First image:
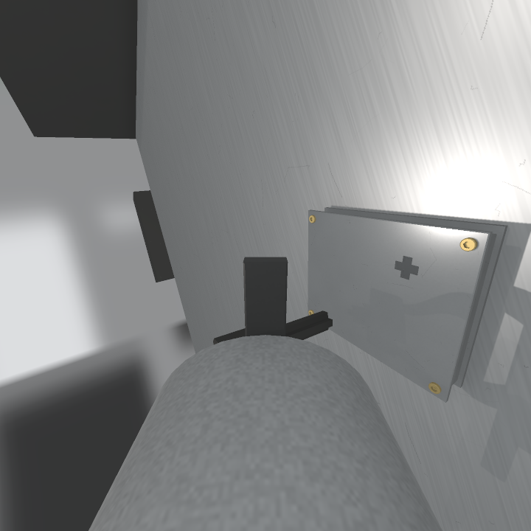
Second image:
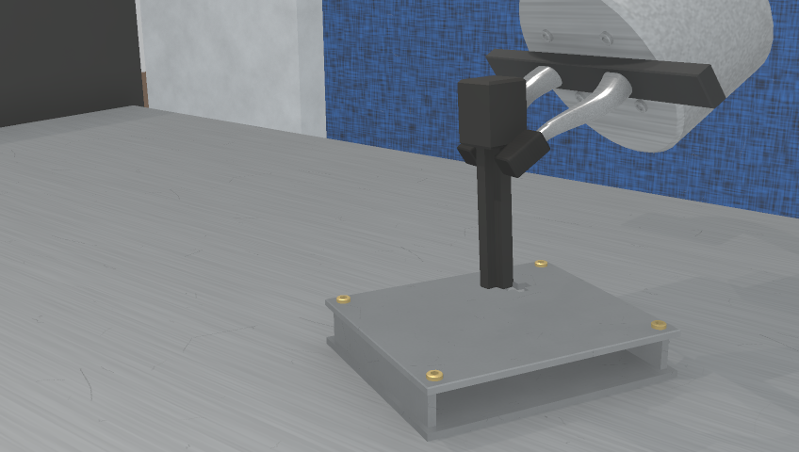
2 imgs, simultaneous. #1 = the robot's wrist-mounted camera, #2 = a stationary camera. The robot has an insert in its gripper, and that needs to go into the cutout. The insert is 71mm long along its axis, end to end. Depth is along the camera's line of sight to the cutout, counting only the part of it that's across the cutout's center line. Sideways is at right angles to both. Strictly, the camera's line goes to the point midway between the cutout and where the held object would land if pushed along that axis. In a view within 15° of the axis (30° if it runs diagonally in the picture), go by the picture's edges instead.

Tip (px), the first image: (326, 319)
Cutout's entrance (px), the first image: (406, 267)
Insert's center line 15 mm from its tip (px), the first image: (307, 326)
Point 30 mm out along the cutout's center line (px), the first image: (368, 283)
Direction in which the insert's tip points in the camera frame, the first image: [0.85, -0.16, 0.50]
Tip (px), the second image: (496, 284)
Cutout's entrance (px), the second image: (516, 286)
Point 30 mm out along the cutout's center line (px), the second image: (518, 214)
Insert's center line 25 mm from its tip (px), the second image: (495, 214)
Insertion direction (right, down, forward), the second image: [0.01, 0.96, 0.29]
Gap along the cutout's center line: 19.8 mm
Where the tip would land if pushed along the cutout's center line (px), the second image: (495, 337)
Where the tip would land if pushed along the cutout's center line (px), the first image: (347, 310)
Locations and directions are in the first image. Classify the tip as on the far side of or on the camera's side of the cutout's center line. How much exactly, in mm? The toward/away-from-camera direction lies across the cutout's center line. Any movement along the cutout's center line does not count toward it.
51.6 mm to the far side
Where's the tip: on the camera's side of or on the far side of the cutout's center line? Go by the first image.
Far side
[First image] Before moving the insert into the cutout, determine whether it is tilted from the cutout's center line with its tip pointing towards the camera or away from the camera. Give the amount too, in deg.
2° away
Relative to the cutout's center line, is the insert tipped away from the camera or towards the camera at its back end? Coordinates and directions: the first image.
Towards
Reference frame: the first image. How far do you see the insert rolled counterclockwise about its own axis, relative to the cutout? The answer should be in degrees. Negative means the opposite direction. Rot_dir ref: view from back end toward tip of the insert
+10
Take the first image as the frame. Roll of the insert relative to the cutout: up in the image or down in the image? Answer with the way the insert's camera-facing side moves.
Up
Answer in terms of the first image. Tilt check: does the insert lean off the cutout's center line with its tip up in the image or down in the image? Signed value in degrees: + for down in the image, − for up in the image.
+3
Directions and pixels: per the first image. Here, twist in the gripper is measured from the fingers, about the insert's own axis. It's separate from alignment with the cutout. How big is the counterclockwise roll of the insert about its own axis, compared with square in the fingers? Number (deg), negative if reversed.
+10
